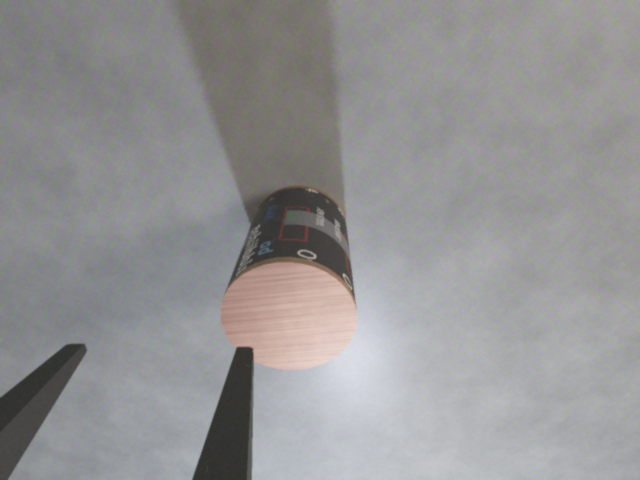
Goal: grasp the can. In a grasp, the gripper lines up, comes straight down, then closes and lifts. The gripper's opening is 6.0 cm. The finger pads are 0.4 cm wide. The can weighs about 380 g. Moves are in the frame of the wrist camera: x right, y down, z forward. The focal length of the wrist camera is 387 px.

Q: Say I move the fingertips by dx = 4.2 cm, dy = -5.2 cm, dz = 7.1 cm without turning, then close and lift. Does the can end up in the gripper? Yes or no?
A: No
